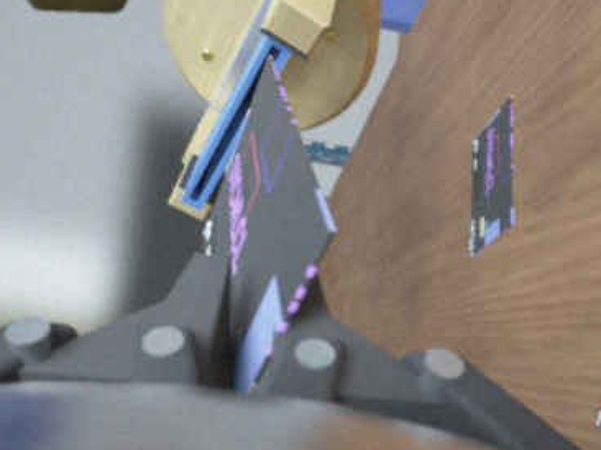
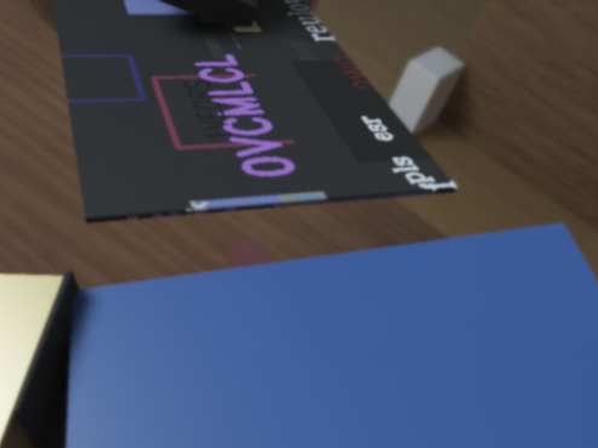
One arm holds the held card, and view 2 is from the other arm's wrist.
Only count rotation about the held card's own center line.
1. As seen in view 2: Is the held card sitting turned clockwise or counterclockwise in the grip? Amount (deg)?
17° counterclockwise
